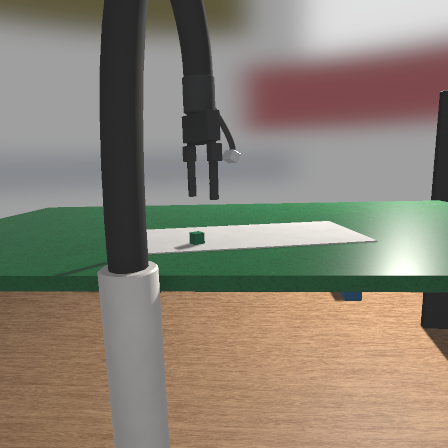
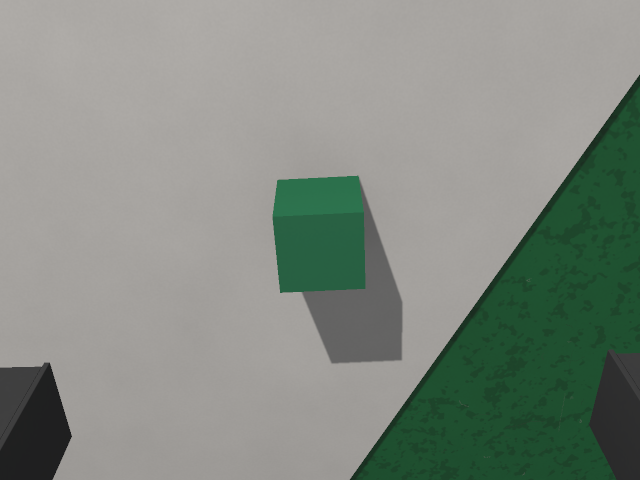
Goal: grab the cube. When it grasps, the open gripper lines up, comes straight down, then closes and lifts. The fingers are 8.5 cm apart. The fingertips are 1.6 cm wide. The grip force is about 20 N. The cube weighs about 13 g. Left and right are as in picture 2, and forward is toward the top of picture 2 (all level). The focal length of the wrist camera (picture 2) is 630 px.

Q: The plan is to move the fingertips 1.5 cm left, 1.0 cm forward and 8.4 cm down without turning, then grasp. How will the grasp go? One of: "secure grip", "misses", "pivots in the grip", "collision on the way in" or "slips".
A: misses

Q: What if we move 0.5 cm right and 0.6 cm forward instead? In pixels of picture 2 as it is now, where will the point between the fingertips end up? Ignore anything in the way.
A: (359, 362)

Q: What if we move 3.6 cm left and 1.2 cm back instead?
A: (114, 447)
